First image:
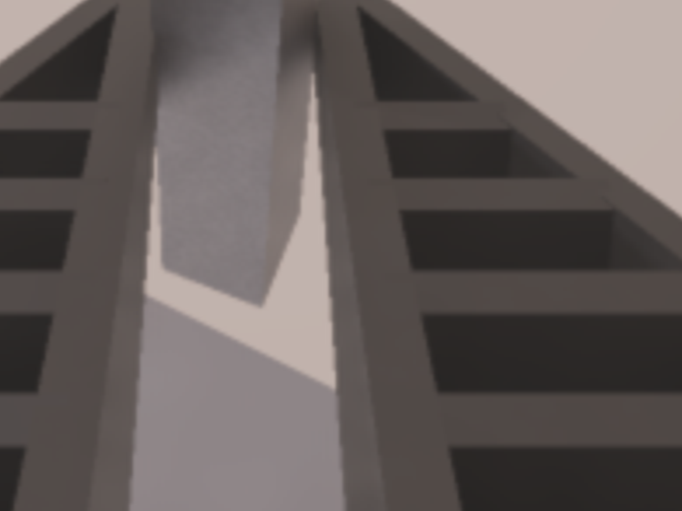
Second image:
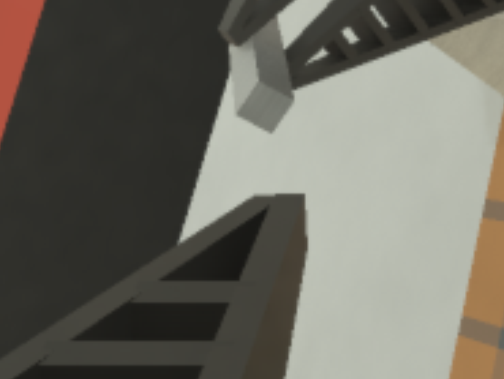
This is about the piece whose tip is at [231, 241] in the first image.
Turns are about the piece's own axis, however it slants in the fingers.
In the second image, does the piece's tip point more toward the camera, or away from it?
Toward
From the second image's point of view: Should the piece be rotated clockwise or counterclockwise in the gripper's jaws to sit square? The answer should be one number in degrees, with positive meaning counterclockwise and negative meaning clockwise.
-22
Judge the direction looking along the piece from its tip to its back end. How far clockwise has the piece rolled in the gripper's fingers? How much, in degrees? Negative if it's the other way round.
-22
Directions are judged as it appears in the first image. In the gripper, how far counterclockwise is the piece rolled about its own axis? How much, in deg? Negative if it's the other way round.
-22
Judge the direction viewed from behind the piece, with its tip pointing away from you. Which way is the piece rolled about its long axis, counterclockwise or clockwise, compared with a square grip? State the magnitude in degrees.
22 degrees clockwise
